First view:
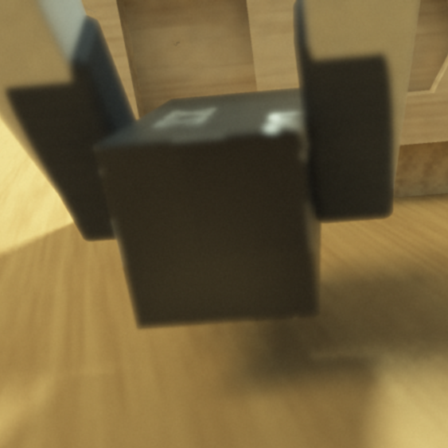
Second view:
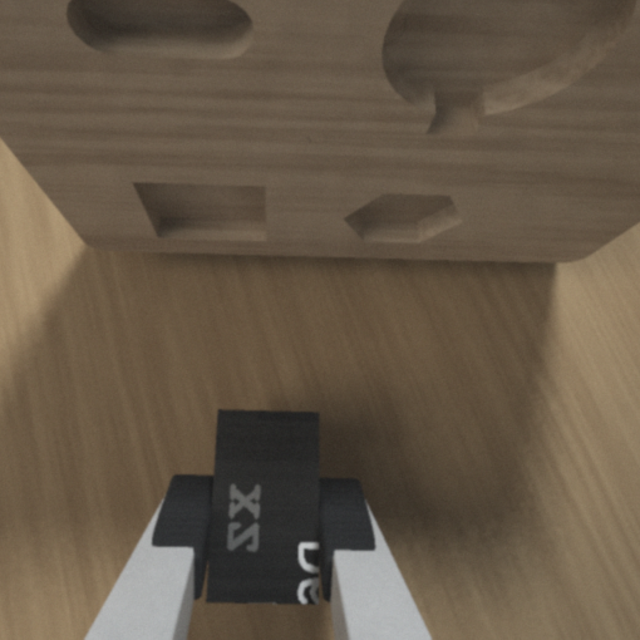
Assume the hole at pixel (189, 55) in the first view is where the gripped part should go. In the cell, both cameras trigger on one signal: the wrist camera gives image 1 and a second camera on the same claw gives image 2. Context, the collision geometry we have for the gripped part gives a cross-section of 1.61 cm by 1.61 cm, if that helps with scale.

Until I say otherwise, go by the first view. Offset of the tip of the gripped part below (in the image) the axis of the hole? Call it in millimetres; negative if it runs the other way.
+10
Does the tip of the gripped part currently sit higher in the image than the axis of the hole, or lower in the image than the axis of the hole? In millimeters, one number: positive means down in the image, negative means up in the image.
+10
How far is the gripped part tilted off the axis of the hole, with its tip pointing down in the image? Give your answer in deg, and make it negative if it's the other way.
-1
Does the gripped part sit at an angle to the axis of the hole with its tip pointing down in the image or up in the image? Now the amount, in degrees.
up, 1°
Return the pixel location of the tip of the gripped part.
[249, 162]
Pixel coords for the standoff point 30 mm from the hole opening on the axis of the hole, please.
[142, 70]
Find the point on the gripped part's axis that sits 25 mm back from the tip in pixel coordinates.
[217, 227]
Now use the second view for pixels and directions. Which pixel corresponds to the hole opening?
[206, 214]
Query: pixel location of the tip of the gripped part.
[268, 414]
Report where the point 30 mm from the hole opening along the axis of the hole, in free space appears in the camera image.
[194, 392]
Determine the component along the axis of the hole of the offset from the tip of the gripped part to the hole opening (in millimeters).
32 mm
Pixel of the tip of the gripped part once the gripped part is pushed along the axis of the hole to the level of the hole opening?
[272, 243]
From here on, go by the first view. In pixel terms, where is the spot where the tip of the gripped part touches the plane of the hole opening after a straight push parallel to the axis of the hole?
[268, 121]
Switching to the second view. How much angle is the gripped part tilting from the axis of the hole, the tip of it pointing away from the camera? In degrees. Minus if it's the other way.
-1
